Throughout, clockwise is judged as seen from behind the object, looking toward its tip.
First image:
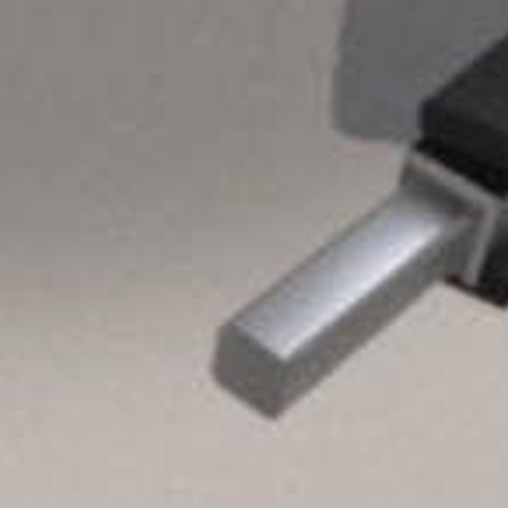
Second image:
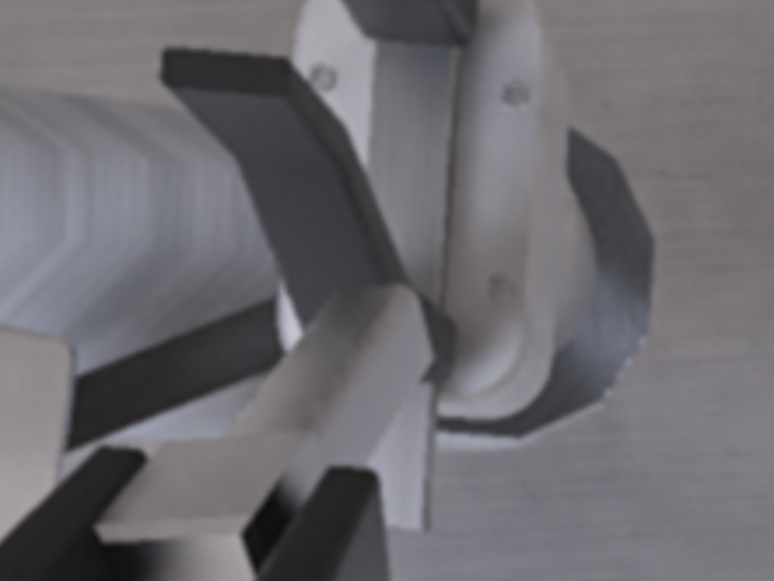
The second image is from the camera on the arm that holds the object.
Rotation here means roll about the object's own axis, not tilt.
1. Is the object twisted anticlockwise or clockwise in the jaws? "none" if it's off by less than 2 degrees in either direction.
Anticlockwise
